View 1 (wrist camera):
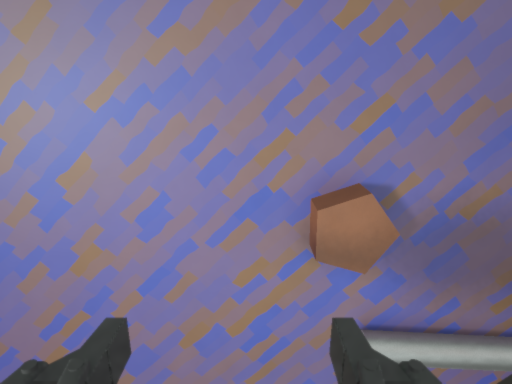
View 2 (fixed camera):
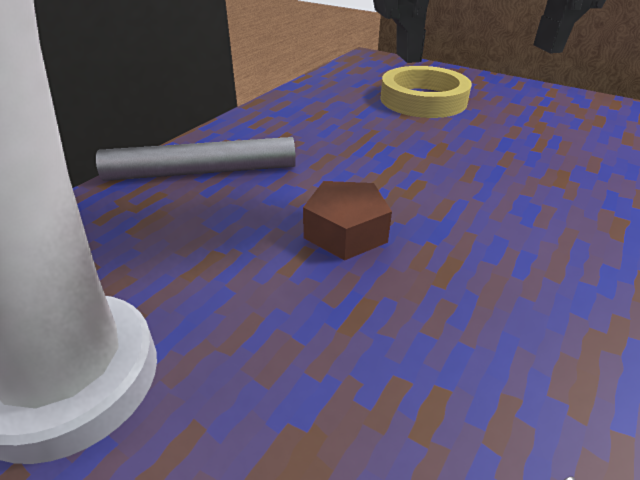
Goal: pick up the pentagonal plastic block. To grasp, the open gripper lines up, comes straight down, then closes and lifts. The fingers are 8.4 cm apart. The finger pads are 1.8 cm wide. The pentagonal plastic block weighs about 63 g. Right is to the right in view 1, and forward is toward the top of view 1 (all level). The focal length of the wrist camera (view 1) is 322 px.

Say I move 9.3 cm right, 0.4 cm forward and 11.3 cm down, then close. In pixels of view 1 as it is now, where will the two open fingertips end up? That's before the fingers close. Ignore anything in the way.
(308, 223) and (419, 223)

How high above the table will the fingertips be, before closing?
1.1 cm

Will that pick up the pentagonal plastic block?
Yes.
